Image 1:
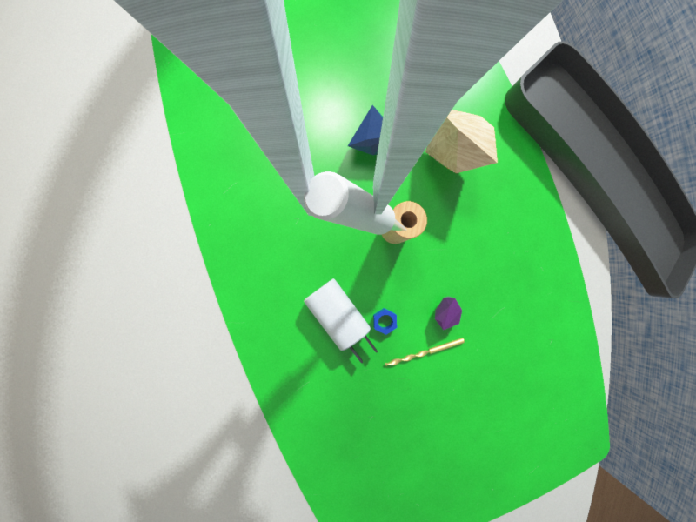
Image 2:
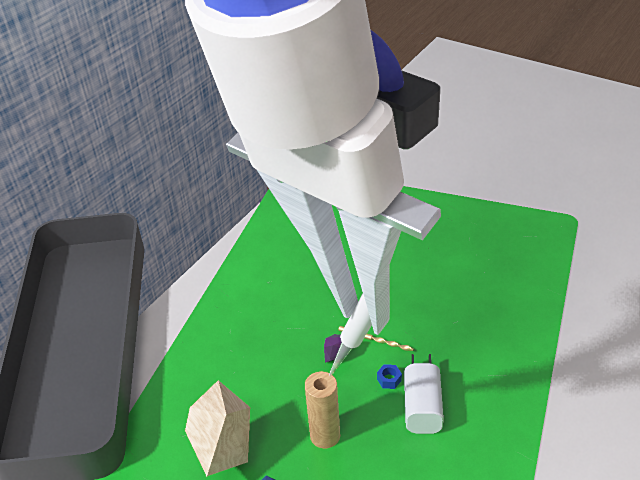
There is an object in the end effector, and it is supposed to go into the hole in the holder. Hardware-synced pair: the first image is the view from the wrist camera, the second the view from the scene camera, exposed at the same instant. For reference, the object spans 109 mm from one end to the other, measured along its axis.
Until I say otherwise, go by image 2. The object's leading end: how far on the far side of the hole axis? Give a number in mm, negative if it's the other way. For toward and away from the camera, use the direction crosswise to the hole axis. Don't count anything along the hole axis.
2.7
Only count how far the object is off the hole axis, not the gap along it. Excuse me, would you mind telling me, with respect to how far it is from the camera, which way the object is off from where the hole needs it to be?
Too far from the camera
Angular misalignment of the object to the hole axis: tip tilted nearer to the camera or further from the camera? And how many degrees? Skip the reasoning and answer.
14 degrees further
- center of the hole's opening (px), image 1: (408, 219)
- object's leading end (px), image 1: (405, 230)
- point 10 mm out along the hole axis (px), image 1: (412, 217)
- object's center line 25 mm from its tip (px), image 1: (395, 225)
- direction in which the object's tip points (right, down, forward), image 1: [0.35, 0.00, 0.94]
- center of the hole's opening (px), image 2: (320, 384)
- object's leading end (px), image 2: (330, 375)
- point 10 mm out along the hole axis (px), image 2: (320, 374)
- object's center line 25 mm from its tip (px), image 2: (339, 358)
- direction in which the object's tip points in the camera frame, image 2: [-0.22, 0.55, 0.80]
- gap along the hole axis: 4.9 mm
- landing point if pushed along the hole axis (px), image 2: (330, 379)
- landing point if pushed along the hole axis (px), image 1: (403, 230)
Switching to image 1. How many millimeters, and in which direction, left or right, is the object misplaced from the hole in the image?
3.0 mm, left
